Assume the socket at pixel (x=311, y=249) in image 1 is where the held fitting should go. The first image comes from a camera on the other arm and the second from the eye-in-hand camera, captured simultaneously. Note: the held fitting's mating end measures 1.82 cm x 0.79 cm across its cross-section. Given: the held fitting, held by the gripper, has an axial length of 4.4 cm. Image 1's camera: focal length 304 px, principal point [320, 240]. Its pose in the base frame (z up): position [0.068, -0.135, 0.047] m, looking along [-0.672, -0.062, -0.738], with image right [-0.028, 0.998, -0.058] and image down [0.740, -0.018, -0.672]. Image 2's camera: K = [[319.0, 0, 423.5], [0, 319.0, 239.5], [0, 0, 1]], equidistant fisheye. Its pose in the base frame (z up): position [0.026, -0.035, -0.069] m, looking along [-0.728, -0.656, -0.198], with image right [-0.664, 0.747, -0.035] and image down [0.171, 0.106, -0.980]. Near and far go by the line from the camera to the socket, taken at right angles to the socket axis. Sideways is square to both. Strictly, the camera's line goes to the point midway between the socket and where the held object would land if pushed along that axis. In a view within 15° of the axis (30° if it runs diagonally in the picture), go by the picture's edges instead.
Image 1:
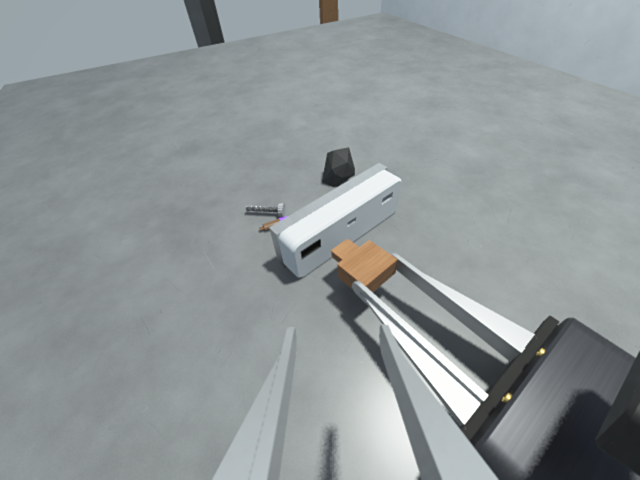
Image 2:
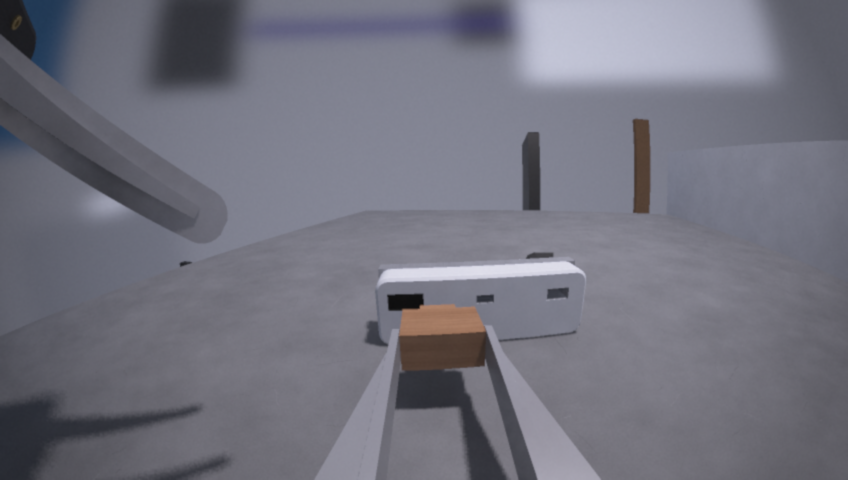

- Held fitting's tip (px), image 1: [339, 247]
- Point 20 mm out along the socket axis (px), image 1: [327, 263]
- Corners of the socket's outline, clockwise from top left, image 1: [300, 251], [320, 238], [321, 246], [301, 259]
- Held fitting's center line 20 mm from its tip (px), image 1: [357, 261]
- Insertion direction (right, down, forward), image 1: [-0.64, -0.54, 0.54]
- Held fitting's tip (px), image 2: [437, 311]
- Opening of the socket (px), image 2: [405, 302]
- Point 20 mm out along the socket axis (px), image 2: [403, 317]
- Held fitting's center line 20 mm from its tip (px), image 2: [439, 327]
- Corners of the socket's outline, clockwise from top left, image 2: [387, 294], [423, 293], [424, 310], [388, 311]
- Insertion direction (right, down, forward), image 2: [0.00, -0.20, 0.98]
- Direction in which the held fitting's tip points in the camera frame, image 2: [-0.01, -0.16, 0.99]
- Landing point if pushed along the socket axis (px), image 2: [436, 301]
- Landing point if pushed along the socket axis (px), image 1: [327, 237]

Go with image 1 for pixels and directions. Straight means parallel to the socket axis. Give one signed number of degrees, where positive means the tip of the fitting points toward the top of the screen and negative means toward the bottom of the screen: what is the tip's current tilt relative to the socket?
-2

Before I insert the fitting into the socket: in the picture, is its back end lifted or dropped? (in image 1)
Lifted

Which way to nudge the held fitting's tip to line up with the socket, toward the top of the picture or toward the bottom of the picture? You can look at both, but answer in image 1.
Down

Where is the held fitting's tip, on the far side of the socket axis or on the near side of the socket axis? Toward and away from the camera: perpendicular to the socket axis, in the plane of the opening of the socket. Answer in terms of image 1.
Far side

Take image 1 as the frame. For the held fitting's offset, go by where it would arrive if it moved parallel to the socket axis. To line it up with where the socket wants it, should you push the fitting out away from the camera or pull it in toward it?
Pull in

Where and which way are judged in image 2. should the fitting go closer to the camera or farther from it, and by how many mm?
farther from the camera, 1 mm

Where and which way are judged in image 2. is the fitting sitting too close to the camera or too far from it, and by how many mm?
too close to the camera, 1 mm

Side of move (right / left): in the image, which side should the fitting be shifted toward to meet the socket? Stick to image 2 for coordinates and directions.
Left
